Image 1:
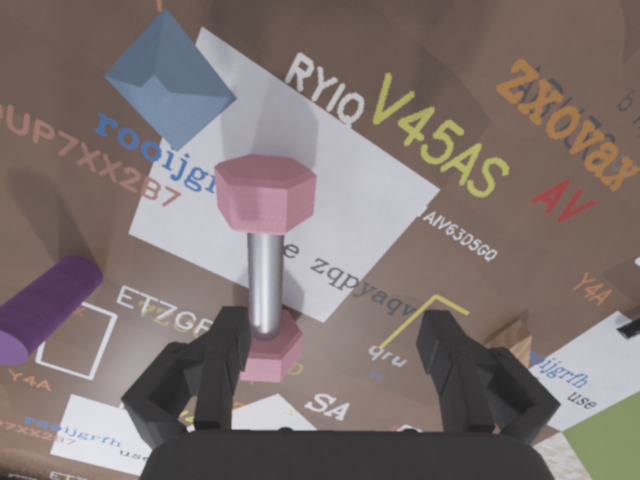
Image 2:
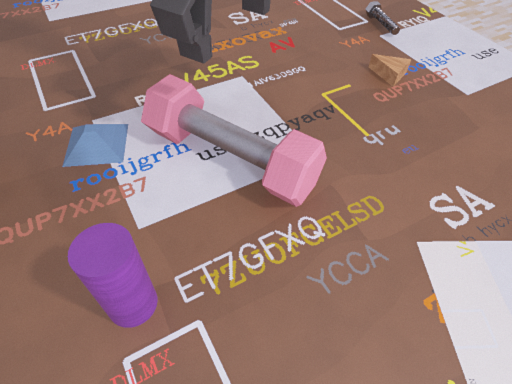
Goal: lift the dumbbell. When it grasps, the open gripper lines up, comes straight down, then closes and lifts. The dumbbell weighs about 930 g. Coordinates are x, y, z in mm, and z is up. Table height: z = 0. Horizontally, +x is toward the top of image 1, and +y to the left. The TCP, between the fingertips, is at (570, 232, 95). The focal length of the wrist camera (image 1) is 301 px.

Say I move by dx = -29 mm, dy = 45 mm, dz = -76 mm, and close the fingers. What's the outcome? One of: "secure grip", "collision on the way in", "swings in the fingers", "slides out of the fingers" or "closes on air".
secure grip

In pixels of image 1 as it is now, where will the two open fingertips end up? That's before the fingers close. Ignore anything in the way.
(213, 274) and (321, 277)
